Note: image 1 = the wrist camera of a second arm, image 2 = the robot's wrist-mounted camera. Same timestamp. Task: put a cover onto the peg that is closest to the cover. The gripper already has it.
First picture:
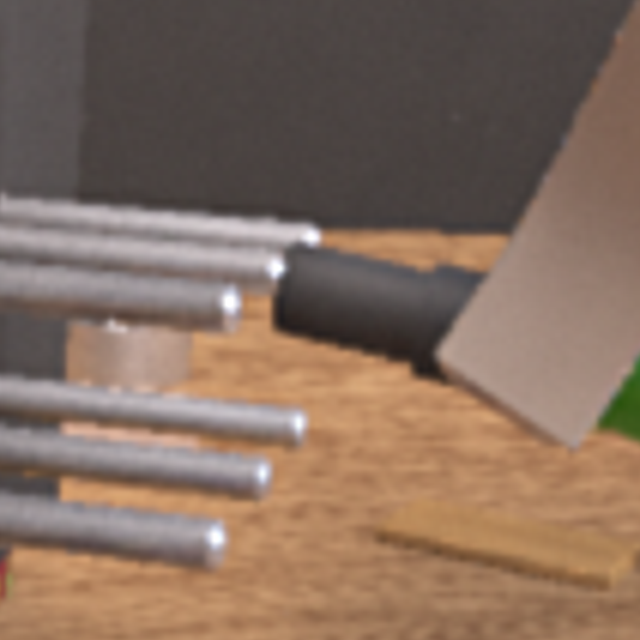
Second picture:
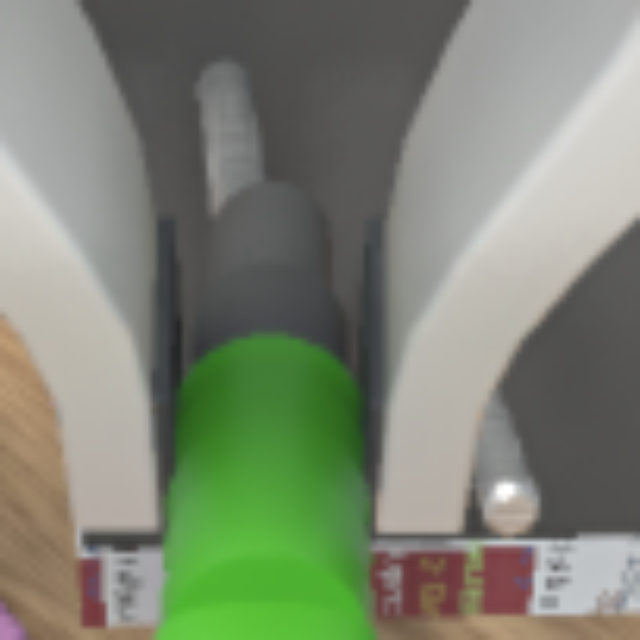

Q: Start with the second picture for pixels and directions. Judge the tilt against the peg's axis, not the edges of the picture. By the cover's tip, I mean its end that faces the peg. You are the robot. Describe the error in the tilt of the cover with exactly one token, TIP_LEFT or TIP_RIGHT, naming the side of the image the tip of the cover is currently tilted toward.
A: TIP_RIGHT
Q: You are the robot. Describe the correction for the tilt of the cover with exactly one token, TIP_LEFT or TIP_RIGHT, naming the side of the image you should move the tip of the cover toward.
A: TIP_LEFT
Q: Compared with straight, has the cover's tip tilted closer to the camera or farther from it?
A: Closer to the camera.
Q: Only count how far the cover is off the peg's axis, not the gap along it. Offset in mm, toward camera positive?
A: 2.7 mm
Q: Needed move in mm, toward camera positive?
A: -2.7 mm
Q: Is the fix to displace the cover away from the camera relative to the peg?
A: Yes
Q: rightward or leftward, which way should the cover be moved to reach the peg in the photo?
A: leftward
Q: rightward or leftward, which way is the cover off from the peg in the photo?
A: rightward
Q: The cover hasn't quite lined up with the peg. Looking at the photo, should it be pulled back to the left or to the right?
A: It should be pulled back to the left.
